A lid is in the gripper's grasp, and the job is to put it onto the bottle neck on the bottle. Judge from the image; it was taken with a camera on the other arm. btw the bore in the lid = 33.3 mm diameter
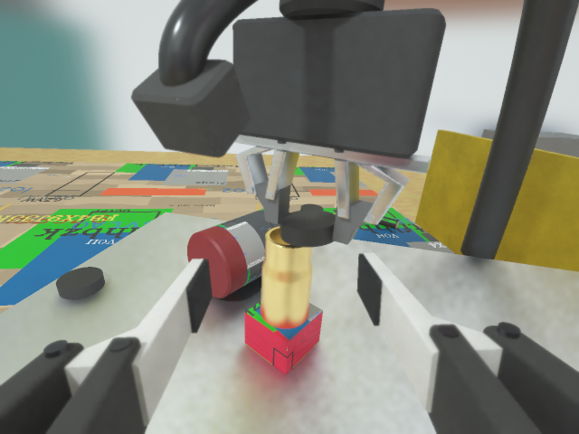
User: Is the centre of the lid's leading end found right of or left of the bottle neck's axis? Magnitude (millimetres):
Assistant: 12.9 mm right

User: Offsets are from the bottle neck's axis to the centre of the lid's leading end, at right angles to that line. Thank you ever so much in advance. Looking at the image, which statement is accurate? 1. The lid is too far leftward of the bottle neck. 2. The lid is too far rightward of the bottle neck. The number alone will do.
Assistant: 2

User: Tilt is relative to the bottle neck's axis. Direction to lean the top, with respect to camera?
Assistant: Toward the camera.

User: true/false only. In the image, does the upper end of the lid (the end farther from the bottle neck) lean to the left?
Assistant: true

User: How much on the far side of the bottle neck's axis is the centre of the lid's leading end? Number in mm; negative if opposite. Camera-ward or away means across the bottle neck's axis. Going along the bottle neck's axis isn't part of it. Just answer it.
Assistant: -6.5

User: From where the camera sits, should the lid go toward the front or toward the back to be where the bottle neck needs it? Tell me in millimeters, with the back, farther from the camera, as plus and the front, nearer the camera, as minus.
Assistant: +6.5 mm

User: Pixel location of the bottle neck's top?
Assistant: (289,235)

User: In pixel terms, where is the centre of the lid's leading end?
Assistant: (309,235)

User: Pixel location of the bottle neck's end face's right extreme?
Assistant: (312,237)

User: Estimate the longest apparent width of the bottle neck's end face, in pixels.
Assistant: 46

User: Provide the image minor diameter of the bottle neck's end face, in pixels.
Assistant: 21

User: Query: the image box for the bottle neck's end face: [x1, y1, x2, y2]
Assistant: [266, 225, 312, 246]

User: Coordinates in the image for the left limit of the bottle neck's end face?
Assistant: (266,233)

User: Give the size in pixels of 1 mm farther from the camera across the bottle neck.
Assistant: 0.7

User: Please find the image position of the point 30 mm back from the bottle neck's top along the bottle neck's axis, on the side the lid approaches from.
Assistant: (292,192)

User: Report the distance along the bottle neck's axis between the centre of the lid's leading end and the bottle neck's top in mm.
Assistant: 4.8 mm

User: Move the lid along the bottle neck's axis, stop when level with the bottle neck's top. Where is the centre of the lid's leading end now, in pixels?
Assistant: (308,241)

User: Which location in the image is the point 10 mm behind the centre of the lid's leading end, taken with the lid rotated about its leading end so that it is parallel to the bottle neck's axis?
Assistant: (310,220)

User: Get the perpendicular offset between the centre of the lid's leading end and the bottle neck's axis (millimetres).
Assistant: 14.4
